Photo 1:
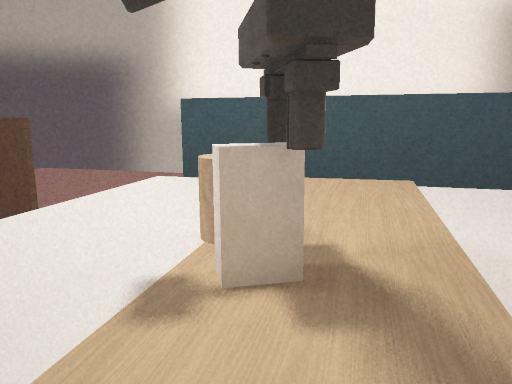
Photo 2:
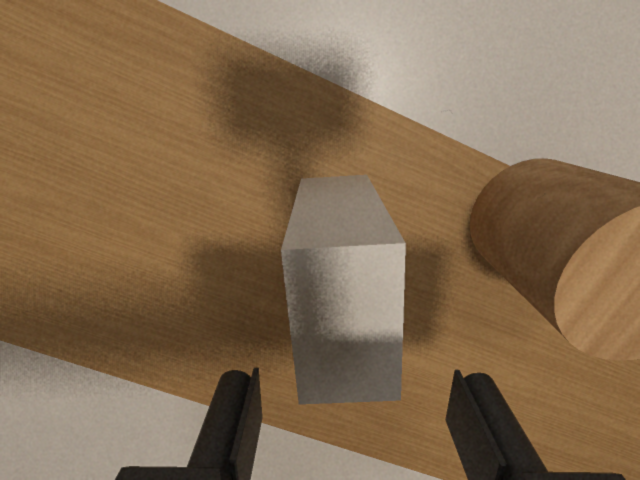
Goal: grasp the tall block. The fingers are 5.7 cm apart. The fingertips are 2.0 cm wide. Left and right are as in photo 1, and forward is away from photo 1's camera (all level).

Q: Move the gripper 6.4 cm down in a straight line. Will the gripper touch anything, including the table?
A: Yes
